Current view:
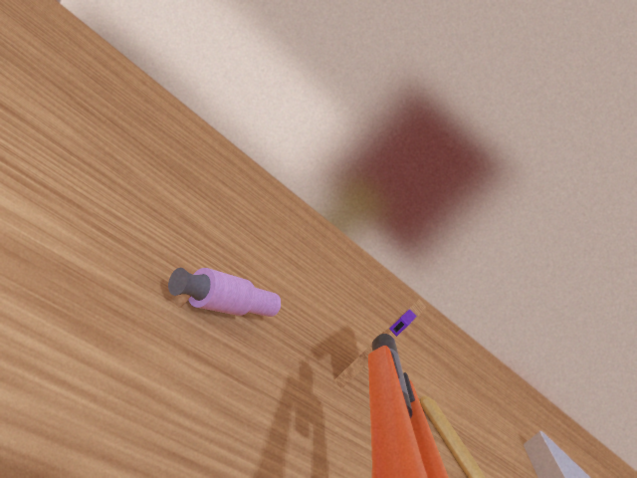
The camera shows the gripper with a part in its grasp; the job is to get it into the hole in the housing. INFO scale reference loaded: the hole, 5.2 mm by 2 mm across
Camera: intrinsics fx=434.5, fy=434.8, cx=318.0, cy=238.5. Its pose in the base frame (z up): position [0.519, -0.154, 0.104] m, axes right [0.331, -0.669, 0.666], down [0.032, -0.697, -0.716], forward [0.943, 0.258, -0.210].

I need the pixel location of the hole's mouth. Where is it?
x=398, y=326
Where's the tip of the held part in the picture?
x=381, y=335
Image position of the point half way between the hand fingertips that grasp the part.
x=390, y=368
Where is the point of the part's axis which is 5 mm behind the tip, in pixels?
x=382, y=340
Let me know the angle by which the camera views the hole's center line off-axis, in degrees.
13 degrees
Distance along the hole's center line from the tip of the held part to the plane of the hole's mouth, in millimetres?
Can't tell exactly from nearly end-on: roughly 0 to 9 mm. A look from the side would help.
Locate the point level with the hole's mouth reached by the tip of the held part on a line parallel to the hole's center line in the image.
x=384, y=332
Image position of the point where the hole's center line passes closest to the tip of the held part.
x=396, y=329
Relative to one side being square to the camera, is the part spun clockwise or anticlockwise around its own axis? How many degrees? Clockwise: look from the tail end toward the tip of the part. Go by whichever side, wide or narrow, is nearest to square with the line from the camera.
Anticlockwise, 36 degrees
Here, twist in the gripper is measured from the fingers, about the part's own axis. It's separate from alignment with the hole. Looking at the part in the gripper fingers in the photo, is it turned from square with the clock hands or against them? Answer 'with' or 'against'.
against
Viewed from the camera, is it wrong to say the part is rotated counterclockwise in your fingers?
No
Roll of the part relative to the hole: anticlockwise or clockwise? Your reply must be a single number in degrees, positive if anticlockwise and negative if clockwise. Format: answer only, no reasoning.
1
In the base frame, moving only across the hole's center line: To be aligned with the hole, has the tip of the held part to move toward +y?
No
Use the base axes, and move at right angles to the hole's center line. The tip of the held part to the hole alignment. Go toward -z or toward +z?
+z
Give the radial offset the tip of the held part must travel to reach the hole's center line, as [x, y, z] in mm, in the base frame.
[0.0, -2.7, 7.2]
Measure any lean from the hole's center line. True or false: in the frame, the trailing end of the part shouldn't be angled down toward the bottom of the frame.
True
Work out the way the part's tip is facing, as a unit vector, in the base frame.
[0.91, 0.42, 0.01]
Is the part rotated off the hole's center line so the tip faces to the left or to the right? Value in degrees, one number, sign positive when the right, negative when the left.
-17
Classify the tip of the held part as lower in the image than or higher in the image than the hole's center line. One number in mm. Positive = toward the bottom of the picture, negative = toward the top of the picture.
3.1
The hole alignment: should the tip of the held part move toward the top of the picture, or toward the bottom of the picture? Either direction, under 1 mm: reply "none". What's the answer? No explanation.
Up
